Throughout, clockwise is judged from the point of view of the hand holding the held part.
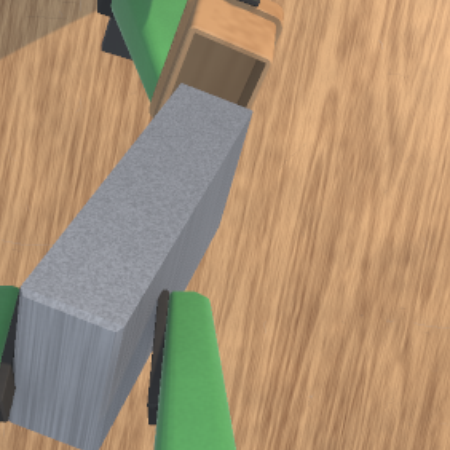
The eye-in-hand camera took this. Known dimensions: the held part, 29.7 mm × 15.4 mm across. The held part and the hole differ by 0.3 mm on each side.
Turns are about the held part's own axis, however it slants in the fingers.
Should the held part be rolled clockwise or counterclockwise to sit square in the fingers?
Counterclockwise
